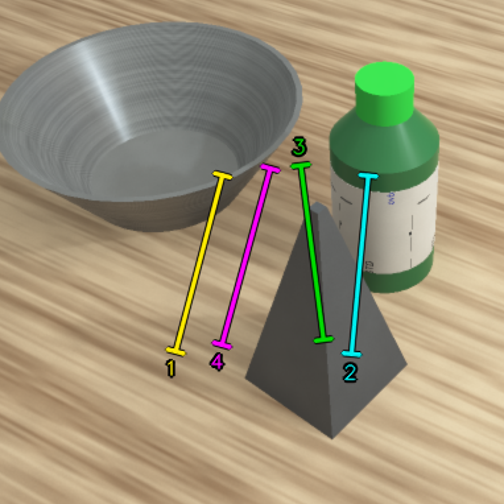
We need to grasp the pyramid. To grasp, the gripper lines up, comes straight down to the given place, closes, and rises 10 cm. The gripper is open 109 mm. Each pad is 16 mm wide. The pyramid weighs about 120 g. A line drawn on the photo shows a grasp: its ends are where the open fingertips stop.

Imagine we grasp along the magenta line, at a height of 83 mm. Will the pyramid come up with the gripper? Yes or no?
No
